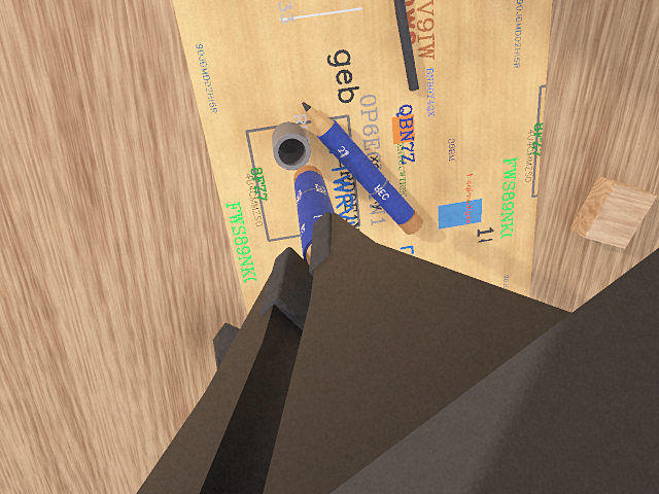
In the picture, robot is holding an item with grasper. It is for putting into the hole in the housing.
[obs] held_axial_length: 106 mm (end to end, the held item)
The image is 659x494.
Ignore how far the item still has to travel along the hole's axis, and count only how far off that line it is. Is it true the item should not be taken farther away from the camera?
Yes
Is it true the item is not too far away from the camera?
No
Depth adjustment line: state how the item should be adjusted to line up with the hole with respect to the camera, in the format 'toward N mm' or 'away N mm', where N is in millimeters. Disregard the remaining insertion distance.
toward 6.0 mm
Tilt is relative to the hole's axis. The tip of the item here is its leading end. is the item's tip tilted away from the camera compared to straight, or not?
yes
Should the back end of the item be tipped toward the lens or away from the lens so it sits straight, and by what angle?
Away from the lens, 2.1°
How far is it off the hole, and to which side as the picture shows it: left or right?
4.3 mm to the right
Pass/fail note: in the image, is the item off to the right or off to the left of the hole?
Off to the right
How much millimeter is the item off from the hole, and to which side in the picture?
4.3 mm to the right
